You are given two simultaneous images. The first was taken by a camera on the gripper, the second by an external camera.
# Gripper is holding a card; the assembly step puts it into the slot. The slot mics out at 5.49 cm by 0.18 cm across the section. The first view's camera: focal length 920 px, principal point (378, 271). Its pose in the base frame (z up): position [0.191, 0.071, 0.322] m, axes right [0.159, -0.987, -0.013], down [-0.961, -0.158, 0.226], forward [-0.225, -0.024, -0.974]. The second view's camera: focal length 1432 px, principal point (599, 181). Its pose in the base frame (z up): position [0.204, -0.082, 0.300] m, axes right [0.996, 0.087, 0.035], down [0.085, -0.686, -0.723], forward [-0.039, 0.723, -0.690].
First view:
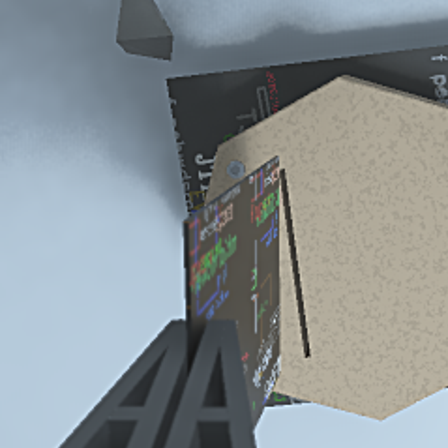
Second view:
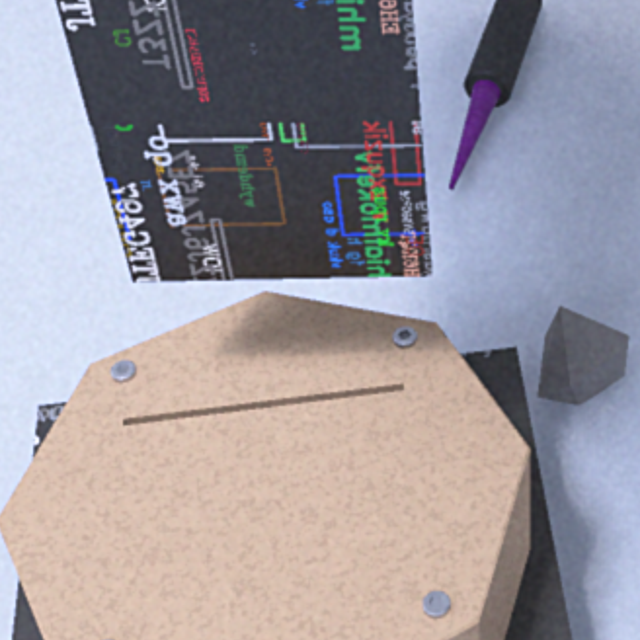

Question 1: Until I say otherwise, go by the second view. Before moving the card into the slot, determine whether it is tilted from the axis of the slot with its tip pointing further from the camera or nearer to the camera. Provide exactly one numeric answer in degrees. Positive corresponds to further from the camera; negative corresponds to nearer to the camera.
-2

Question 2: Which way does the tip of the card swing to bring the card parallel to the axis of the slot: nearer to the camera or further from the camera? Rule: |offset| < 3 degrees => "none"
none

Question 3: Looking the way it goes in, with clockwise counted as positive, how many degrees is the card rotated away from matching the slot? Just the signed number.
+8

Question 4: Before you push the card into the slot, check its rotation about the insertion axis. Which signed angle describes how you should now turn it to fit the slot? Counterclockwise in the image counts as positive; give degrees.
+8°
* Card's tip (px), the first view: (277, 267)
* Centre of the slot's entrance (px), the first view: (295, 265)
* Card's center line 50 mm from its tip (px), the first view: (237, 327)
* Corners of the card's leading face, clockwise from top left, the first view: (275, 161), (279, 161), (280, 367), (276, 367)
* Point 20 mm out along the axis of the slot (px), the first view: (287, 282)
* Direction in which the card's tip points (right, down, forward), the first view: [0.05, -0.23, 0.97]
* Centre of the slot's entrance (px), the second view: (265, 404)
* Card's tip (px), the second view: (283, 278)
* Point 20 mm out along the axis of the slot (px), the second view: (252, 339)
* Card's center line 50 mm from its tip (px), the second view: (245, 58)
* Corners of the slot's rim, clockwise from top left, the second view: (126, 418), (400, 383), (401, 390), (125, 425)
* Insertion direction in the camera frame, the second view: [-0.03, 0.72, 0.69]
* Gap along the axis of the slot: 36 mm
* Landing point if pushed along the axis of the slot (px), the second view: (305, 401)
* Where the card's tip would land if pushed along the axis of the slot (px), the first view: (293, 238)
